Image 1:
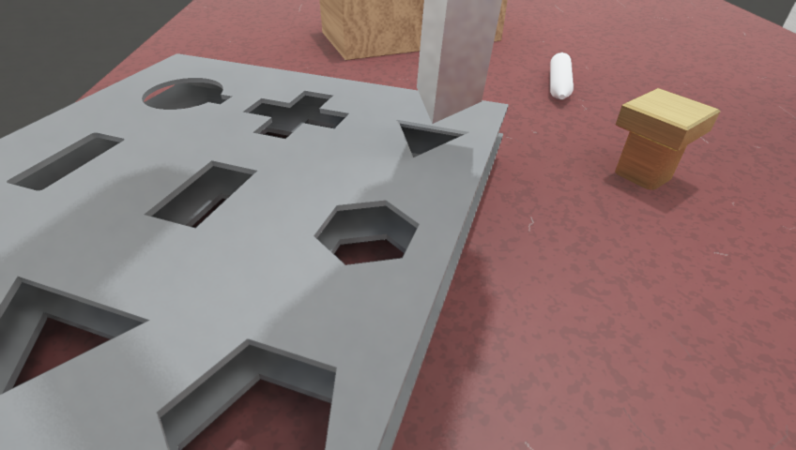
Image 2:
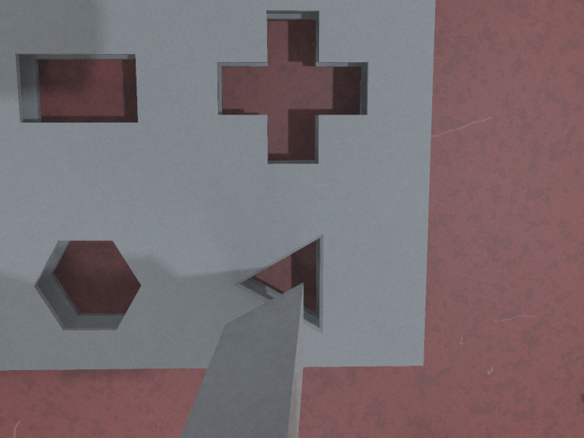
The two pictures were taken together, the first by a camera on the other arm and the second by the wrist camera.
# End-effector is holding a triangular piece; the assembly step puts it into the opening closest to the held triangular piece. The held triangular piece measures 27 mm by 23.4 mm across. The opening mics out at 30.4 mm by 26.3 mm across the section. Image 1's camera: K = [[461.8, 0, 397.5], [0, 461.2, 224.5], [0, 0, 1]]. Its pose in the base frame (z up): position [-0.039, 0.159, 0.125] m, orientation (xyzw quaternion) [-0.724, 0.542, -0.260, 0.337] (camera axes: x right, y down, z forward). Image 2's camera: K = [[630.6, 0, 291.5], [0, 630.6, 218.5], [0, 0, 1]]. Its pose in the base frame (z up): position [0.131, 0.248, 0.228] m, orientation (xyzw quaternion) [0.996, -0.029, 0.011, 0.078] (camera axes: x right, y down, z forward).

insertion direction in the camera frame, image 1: [-0.01, 0.77, 0.64]
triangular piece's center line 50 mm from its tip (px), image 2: [260, 412]
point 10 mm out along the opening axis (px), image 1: [427, 114]
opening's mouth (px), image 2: [293, 284]
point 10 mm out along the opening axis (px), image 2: [294, 292]
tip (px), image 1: [443, 103]
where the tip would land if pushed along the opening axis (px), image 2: [277, 307]

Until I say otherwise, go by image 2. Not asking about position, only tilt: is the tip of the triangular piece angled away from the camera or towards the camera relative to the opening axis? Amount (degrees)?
towards, 4°

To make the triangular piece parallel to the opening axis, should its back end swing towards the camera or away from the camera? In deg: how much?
towards, 4°
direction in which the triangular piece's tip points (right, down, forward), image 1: [-0.05, 0.70, 0.71]

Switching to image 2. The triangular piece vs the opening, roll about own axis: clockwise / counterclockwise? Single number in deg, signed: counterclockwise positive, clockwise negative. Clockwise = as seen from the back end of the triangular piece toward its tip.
0
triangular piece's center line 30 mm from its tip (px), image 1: [454, 25]

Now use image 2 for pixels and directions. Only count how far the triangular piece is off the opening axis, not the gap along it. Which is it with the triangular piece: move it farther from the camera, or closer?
Move it closer to the camera, 7.4 mm.

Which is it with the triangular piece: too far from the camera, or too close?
Too far from the camera, 7.4 mm.
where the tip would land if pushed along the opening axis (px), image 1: [440, 144]
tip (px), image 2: [277, 325]

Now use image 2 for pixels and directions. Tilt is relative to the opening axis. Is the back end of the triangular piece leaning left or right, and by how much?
Left, 5°
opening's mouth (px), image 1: [426, 135]
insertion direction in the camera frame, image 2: [-0.03, -0.15, 0.99]
